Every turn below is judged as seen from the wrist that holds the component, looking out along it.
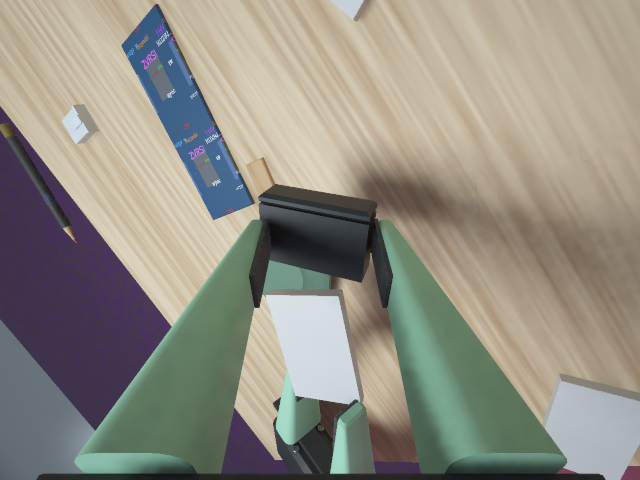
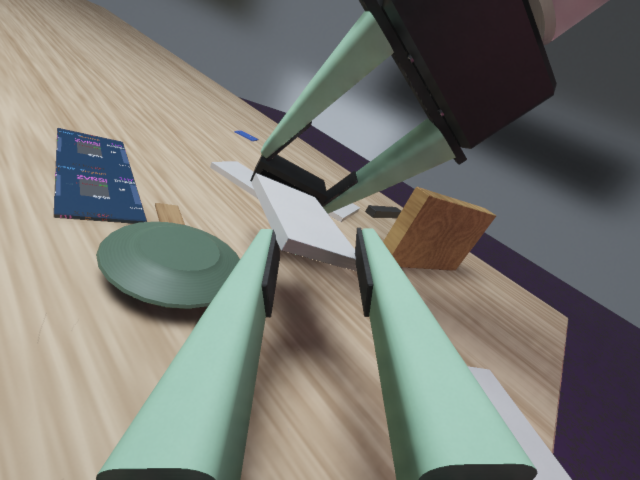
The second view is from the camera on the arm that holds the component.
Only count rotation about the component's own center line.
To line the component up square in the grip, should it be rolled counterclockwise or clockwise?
Counterclockwise
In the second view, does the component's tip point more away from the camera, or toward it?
Away
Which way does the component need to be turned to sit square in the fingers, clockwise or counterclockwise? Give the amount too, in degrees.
31° counterclockwise
